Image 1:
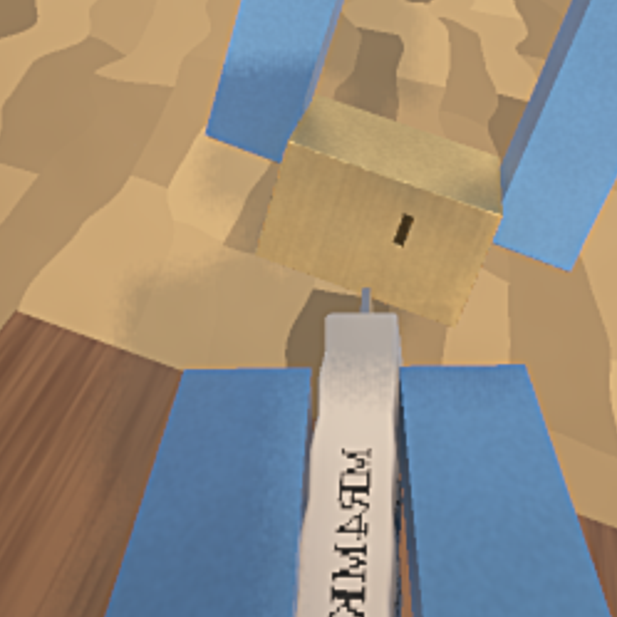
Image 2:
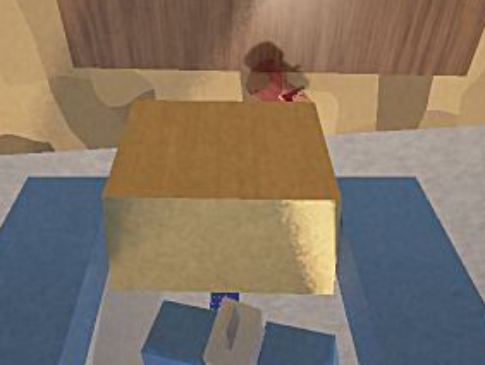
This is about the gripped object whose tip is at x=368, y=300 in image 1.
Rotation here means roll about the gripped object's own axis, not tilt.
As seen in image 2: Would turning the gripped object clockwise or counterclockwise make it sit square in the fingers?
Counterclockwise

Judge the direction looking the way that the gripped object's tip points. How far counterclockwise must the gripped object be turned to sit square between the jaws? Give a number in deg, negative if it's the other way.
-6
